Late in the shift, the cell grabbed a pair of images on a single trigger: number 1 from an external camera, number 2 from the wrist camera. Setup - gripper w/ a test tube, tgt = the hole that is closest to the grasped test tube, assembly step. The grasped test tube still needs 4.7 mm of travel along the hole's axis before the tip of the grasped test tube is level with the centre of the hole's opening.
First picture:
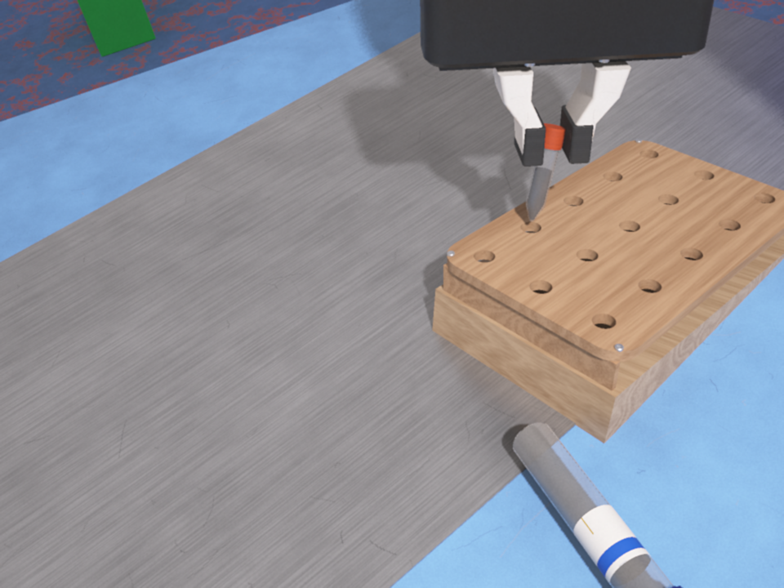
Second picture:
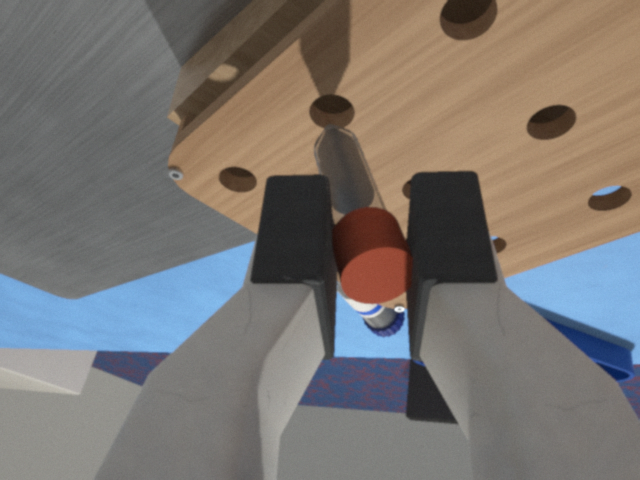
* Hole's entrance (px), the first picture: (530, 227)
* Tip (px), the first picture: (531, 220)
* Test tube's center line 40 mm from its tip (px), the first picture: (549, 146)
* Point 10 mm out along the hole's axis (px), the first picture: (532, 211)
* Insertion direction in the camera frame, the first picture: [0.04, 0.79, 0.62]
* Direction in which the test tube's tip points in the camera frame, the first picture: [-0.16, 0.91, 0.39]
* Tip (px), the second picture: (330, 129)
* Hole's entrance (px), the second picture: (331, 112)
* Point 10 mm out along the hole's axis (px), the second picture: (329, 142)
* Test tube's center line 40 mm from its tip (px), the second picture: (365, 237)
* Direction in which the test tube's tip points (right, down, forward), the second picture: [-0.14, -0.63, 0.76]
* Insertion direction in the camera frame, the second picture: [0.06, -0.82, 0.57]
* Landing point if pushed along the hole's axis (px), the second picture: (330, 115)
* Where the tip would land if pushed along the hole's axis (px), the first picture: (530, 228)
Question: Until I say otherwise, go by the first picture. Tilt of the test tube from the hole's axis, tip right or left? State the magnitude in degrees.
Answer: Left, 9°
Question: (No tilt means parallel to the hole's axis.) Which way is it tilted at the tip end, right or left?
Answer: left
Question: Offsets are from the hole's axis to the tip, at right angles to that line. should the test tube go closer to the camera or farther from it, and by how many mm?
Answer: farther from the camera, 0.8 mm
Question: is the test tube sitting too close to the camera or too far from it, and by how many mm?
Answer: too close to the camera, 0.8 mm
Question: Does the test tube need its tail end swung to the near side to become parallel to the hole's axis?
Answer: Yes
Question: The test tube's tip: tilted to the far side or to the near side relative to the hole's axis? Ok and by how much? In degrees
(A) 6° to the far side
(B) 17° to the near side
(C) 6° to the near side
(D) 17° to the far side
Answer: B
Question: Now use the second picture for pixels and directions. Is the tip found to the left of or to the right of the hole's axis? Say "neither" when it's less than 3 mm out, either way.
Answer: neither
